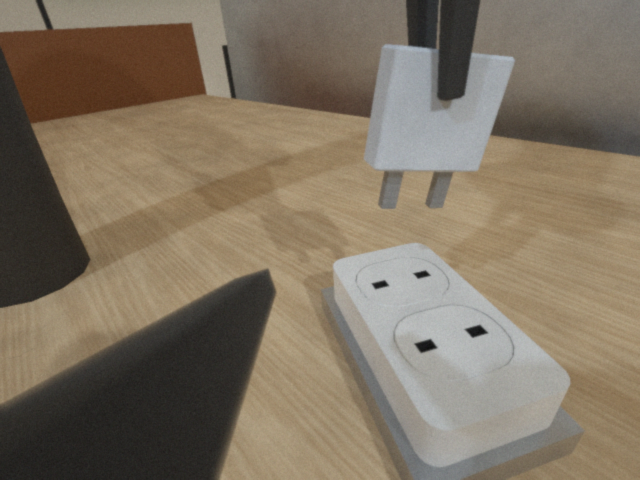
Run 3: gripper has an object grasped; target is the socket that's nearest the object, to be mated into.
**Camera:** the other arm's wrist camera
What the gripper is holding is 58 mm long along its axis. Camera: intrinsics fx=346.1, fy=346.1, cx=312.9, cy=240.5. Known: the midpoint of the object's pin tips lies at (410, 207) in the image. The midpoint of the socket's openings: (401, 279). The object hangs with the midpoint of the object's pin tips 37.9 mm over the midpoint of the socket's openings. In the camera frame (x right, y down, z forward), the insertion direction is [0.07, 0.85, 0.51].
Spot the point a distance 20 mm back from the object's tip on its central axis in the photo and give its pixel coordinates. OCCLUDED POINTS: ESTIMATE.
(421, 160)

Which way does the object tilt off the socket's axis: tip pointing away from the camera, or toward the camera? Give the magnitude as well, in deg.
3° toward

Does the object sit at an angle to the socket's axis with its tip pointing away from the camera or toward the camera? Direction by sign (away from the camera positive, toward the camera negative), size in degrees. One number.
-3

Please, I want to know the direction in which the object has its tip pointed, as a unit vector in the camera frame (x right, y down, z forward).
[-0.09, 0.86, 0.50]

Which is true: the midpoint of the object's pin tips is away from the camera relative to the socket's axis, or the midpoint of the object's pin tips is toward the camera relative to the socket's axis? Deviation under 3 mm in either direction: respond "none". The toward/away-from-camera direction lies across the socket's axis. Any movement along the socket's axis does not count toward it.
none

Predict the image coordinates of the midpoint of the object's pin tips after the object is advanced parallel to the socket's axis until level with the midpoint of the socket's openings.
(404, 278)

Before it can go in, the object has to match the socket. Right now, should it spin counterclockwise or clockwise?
counterclockwise

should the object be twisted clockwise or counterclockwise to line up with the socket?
counterclockwise
